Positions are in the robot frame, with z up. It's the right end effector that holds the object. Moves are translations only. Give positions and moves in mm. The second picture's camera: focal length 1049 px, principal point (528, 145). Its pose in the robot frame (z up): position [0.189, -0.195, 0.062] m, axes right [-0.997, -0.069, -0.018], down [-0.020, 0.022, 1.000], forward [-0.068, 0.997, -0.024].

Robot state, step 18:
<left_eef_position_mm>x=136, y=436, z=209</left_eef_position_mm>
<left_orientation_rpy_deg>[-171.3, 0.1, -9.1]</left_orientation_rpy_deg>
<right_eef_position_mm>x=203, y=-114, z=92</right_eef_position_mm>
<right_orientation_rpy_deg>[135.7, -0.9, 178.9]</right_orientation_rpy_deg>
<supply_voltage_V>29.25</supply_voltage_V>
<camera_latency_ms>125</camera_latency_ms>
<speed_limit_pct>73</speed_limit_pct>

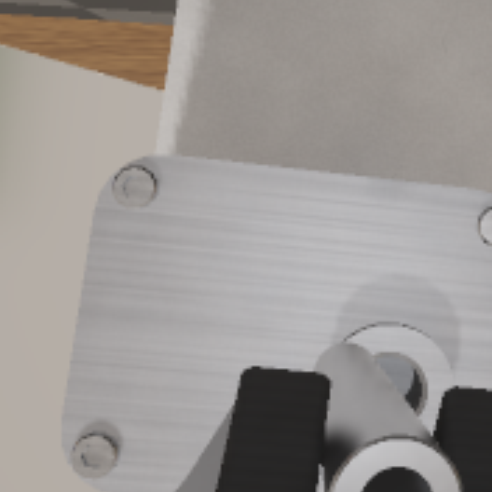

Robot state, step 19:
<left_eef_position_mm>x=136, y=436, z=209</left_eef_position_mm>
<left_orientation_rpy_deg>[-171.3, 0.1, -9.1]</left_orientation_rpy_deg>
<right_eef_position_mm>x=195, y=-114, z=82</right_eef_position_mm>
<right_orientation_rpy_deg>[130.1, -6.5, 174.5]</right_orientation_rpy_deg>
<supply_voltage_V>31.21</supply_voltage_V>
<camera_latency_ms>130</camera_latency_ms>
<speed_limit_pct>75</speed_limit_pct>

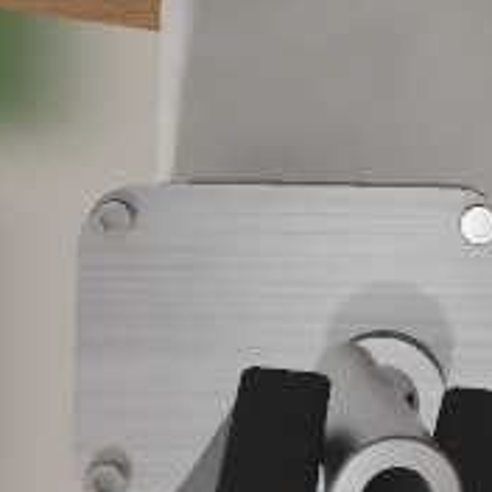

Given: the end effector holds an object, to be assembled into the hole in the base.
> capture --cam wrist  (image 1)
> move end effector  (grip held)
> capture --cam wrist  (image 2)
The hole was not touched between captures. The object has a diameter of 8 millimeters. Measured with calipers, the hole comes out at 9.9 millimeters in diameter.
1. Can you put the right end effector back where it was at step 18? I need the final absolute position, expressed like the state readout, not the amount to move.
x=203, y=-114, z=92
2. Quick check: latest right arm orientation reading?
[130.1, -6.5, 174.5]
